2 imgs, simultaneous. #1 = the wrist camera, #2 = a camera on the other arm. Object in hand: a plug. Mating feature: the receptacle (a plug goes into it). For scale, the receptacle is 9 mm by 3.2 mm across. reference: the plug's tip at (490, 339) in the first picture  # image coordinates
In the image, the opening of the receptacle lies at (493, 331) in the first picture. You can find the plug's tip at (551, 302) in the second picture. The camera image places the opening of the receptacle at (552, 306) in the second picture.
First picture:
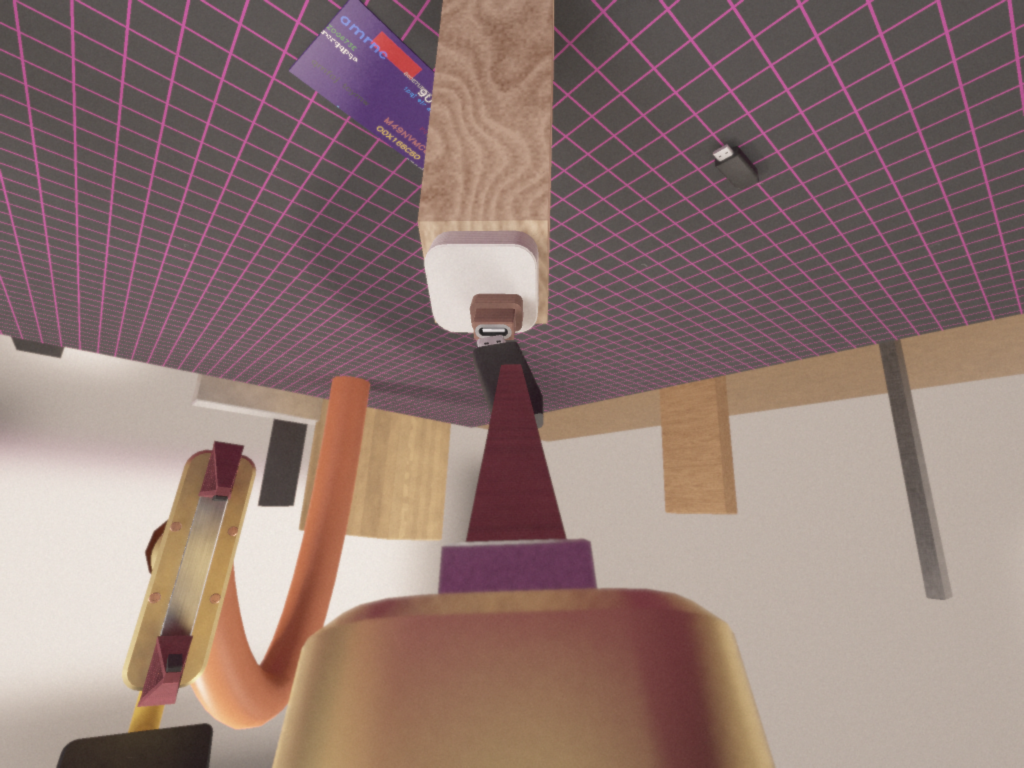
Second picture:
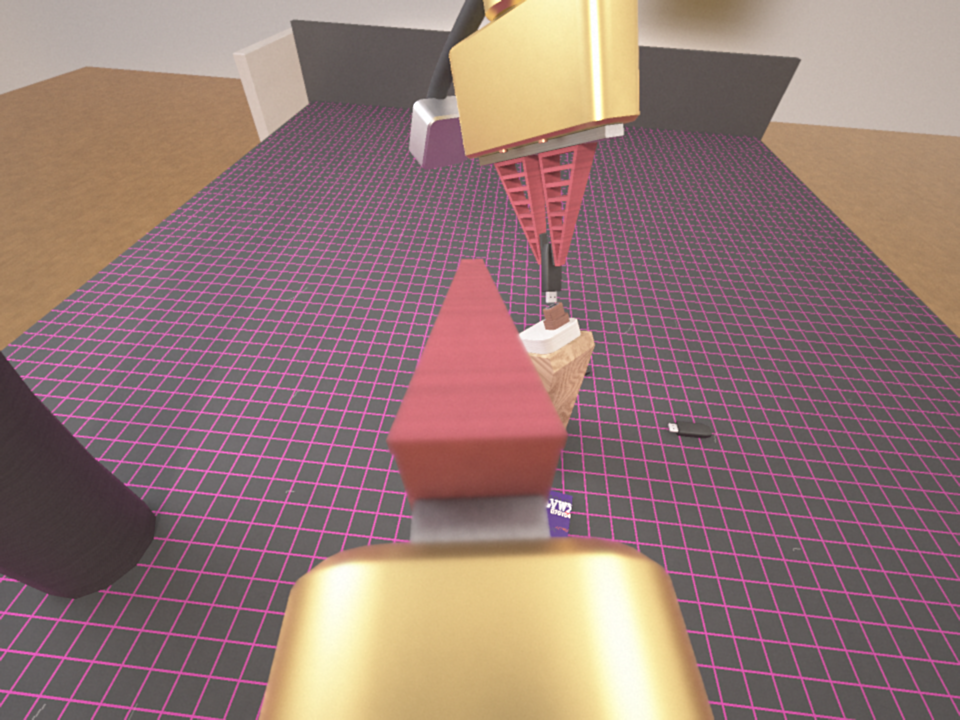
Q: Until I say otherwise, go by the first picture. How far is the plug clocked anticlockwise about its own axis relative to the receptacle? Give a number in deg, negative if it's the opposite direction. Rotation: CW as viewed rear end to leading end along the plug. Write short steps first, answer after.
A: Across its leading end, its midline runs from (476, 341) to (503, 337)
Matched to the receptacle, that would run from (476, 342) to (503, 337)
So it's rolled about 2° clockwise
Answer: -2
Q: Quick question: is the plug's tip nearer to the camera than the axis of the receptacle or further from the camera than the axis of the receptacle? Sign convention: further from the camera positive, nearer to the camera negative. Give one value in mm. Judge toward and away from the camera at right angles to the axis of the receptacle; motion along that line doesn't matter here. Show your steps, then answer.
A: The first picture: leading end at (490, 339), receptacle at (493, 331)
The second picture: leading end at (551, 302), receptacle at (552, 306)
Let g be the gap along the axis, d the offset away from the first picture's camera, and s the offset to the right in the first picture
s ≈ -0.5 mm
In the first picture it looks 2.5 mm out along the axis: 0.56 g + 0.83 d = 2.5
In the second picture it looks 2.5 mm out along the axis: 0.96 g - 0.23 d + 0.13 s = 2.5
Solving: g = 2.9 mm, d = 1.0 mm
Answer: +1.0
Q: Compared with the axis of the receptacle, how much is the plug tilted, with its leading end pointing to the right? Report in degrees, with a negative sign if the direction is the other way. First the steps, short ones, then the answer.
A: Leading end at (490, 339)
10 mm back along its center line: (498, 359)
If it were straight, that would be at (486, 359)
The difference has a component of 11.6 px to the right
At about 3.53 px/mm, that's 11.6 / 3.53 = 3.3 mm
Its rear end leans asin(3.3 / 10) = 19° that way, so its leading end points to the left
Answer: -19
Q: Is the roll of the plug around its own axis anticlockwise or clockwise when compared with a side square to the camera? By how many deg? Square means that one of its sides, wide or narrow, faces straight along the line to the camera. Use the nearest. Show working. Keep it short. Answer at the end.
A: Across its leading end, its midline runs from (476, 341) to (503, 337)
Square to the camera, that would run from (477, 344) to (502, 334)
So it's rolled about 15° clockwise
Answer: clockwise, 15 degrees
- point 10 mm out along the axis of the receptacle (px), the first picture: (489, 351)
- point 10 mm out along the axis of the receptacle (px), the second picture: (548, 291)
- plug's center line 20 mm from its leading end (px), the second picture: (551, 271)
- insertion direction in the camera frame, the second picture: [0.32, 0.89, 0.33]
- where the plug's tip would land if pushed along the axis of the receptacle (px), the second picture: (552, 306)
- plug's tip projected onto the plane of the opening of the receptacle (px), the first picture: (491, 334)
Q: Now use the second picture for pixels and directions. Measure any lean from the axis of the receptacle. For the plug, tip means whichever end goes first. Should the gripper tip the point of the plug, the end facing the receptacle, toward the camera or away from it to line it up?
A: Away from it
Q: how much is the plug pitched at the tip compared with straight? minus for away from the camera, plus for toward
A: +12°
